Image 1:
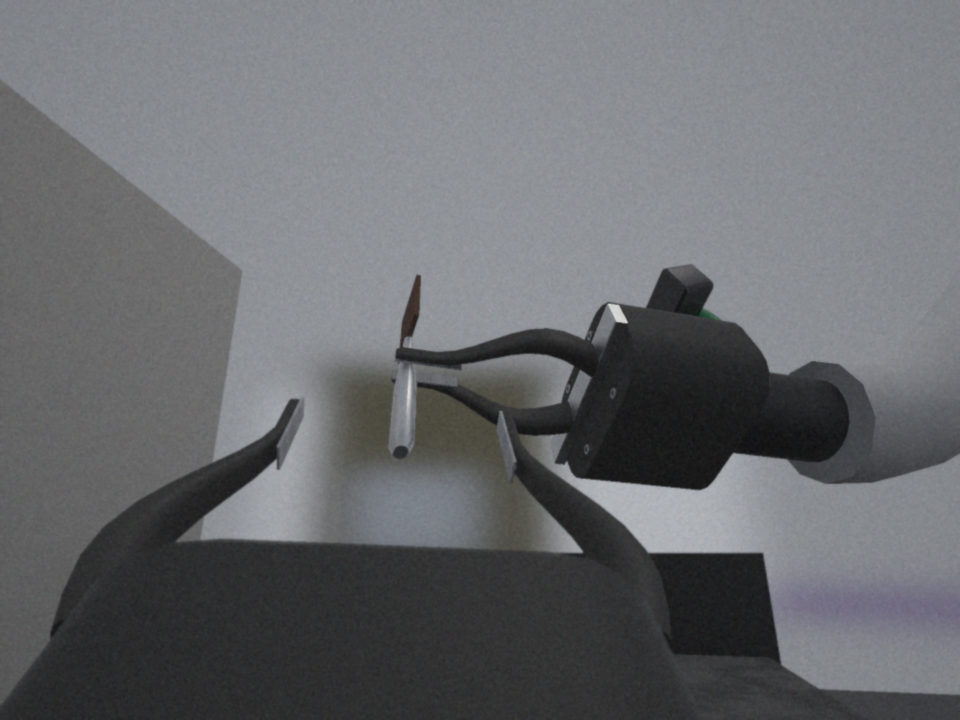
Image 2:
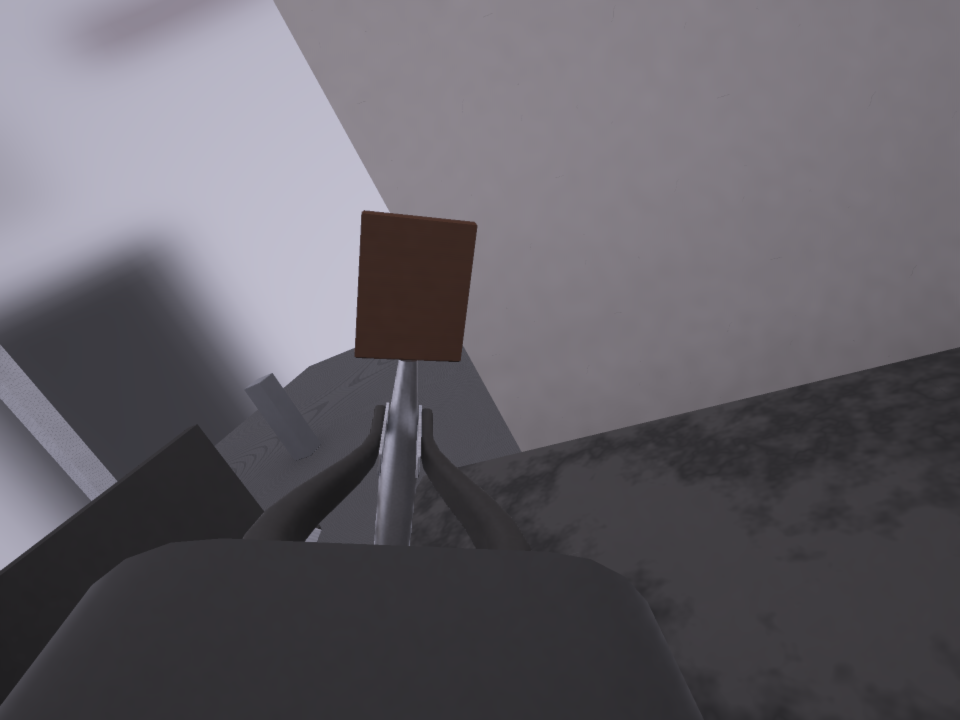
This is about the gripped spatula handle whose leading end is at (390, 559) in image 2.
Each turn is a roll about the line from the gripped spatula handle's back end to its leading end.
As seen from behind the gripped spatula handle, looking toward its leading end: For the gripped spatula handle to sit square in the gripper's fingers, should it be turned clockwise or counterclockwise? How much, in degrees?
clockwise, 7.0°
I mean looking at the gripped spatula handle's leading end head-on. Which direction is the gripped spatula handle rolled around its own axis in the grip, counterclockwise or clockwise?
clockwise
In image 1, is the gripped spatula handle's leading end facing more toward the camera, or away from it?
toward
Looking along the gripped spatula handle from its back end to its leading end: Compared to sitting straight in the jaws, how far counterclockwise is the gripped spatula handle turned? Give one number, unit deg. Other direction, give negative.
+7.0
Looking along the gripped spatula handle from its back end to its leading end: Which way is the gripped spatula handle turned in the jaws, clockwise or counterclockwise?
counterclockwise
